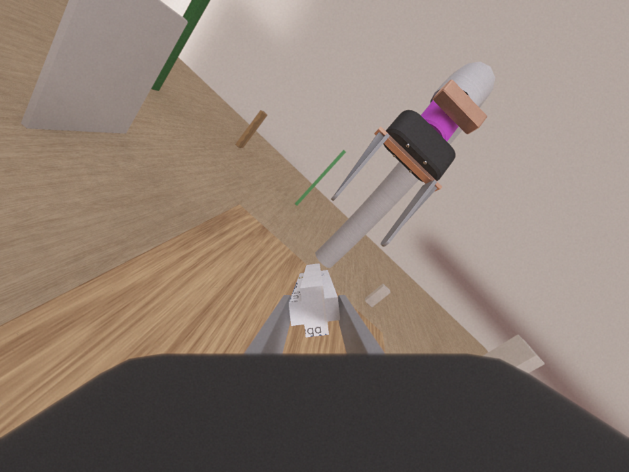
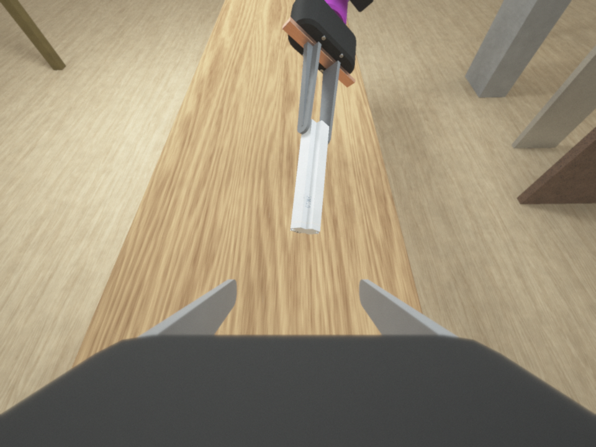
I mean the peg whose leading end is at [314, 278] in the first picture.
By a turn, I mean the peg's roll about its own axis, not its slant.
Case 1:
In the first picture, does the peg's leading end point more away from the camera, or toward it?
away
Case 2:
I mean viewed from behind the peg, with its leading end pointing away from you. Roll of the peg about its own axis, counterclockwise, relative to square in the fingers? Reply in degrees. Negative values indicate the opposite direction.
7
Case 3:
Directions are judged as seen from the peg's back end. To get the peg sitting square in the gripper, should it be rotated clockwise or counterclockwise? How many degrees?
clockwise, 7 degrees
